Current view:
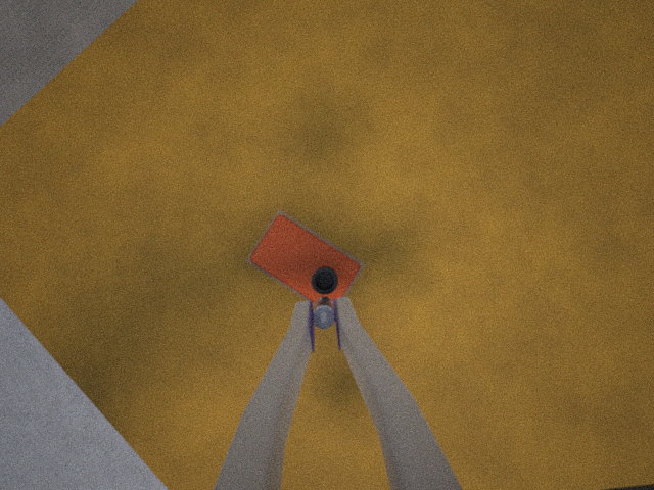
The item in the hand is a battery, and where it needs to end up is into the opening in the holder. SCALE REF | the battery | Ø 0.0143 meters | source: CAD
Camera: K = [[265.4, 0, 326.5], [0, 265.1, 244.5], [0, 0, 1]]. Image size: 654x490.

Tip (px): (324, 305)
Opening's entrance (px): (324, 281)
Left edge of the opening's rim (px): (315, 281)
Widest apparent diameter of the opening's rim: 19 px
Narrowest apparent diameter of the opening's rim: 18 px
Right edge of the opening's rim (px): (333, 281)
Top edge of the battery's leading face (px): (324, 296)
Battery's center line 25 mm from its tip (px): (324, 310)
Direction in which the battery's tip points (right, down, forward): [0.00, 0.08, 1.00]
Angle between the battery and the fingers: 23 degrees
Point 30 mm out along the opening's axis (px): (323, 284)

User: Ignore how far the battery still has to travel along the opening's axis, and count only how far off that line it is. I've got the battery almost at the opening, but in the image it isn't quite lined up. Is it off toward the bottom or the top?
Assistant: bottom
